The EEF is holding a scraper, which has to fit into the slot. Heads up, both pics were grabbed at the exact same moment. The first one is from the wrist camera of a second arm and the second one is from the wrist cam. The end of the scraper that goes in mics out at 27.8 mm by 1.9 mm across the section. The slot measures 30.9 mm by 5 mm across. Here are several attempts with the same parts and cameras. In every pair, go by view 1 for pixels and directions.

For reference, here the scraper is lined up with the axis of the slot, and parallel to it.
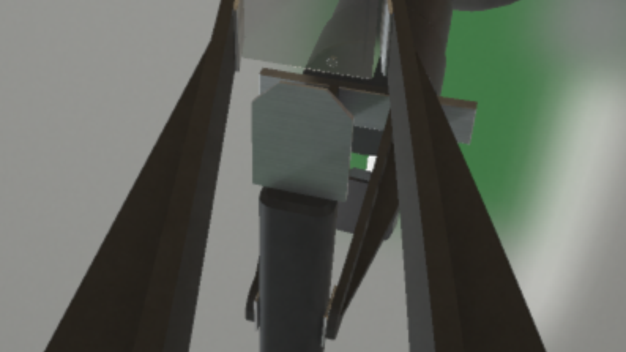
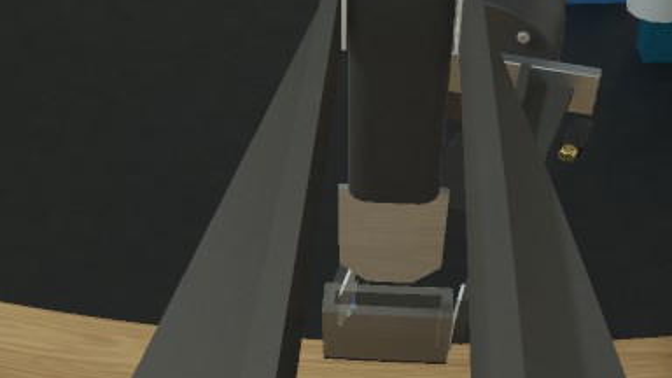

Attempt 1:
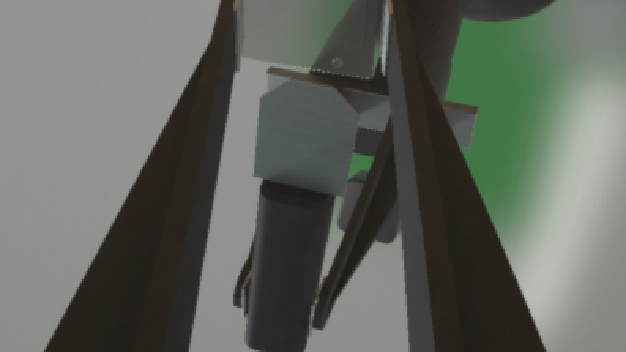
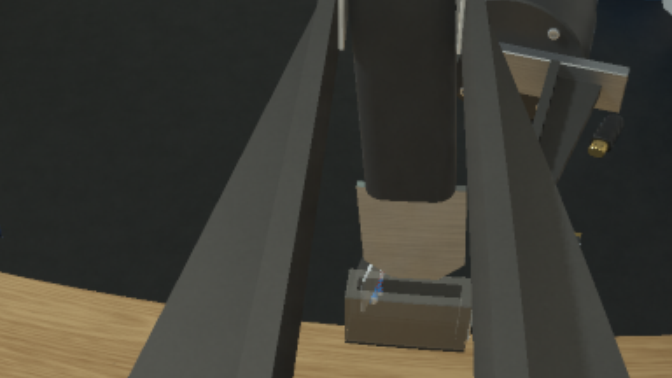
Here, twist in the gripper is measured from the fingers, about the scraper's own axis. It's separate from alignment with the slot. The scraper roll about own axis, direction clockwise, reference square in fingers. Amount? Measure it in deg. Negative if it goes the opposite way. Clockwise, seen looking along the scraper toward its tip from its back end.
5
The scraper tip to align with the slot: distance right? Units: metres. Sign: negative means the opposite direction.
-0.0025
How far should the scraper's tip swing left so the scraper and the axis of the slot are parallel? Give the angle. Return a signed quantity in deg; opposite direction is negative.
4
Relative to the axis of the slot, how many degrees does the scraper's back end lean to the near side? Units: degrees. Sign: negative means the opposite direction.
-1
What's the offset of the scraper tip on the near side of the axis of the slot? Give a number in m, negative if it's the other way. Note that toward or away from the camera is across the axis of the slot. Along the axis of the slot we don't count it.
-0.0050
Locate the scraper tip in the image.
[312, 84]
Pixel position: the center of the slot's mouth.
[304, 56]
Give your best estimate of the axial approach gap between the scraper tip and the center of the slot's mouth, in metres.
0.0123

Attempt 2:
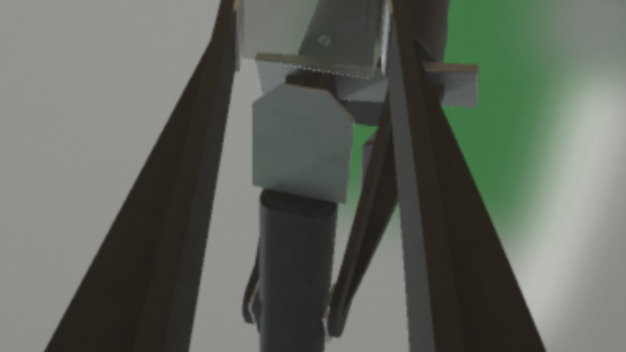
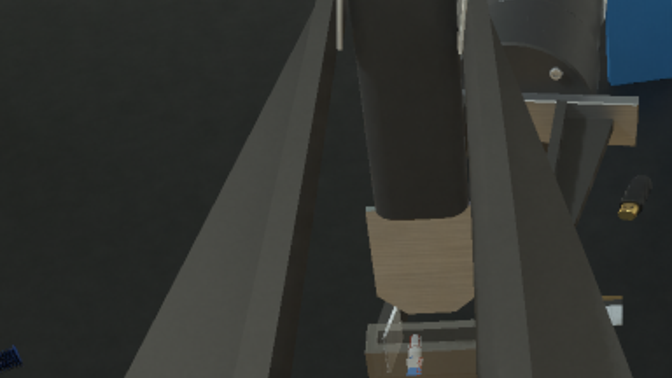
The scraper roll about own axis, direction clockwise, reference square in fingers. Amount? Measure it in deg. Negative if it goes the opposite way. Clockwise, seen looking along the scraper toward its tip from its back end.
0
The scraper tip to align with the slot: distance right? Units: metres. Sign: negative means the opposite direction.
-0.0001
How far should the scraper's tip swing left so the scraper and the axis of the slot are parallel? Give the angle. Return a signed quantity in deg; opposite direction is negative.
0
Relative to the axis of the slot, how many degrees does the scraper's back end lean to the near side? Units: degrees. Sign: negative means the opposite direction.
0
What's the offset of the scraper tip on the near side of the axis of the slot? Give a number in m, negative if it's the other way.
-0.0001
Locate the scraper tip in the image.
[303, 87]
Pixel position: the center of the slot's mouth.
[304, 56]
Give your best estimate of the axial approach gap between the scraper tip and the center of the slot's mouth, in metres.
0.0100

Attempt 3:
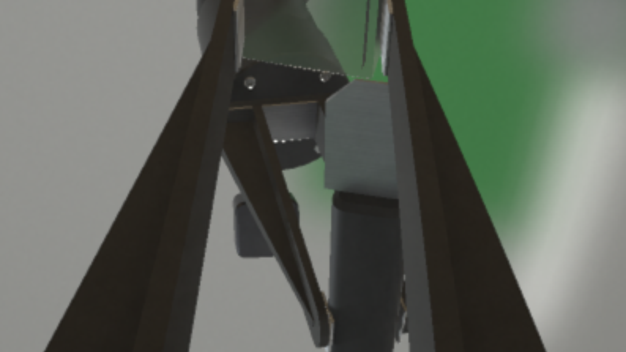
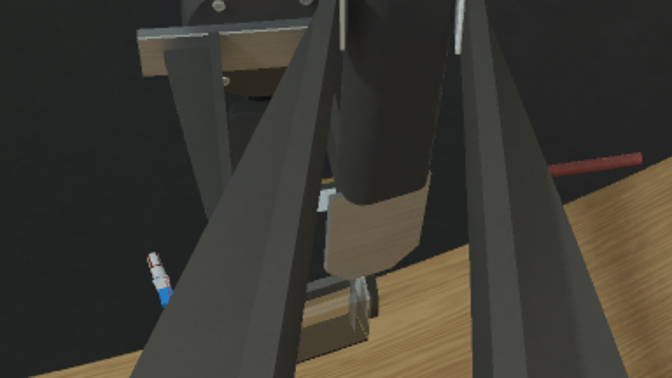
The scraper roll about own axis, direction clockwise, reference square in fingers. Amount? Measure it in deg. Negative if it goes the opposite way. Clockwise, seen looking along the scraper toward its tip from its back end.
-27
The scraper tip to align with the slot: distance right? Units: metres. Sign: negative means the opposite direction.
-0.0197
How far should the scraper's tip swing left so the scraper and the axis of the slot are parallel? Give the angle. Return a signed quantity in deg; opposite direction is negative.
-2
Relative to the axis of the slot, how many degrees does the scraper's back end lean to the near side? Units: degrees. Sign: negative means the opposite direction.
2
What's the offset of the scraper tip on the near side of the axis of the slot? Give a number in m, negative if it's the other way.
0.0026
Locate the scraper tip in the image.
[379, 82]
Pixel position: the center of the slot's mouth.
[304, 56]
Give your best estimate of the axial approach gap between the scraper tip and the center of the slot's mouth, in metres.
0.0049
